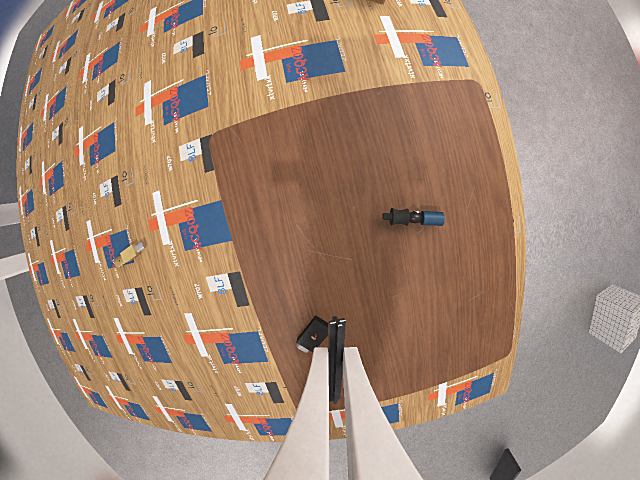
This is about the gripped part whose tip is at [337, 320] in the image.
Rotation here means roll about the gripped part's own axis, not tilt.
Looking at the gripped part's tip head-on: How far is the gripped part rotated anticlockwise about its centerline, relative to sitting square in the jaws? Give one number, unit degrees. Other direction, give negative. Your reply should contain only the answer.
19
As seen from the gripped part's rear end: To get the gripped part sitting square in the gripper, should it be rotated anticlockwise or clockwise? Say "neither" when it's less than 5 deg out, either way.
anticlockwise
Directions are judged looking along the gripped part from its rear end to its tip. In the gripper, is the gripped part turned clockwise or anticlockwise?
clockwise
